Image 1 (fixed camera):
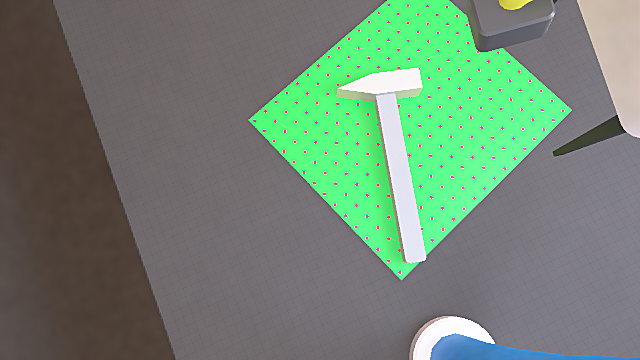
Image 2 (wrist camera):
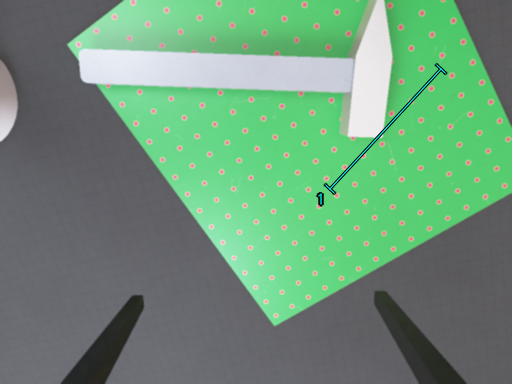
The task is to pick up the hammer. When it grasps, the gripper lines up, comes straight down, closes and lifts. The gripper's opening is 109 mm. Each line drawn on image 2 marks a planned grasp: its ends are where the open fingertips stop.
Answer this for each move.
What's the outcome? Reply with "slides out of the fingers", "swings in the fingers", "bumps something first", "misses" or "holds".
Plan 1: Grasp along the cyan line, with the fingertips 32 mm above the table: misses
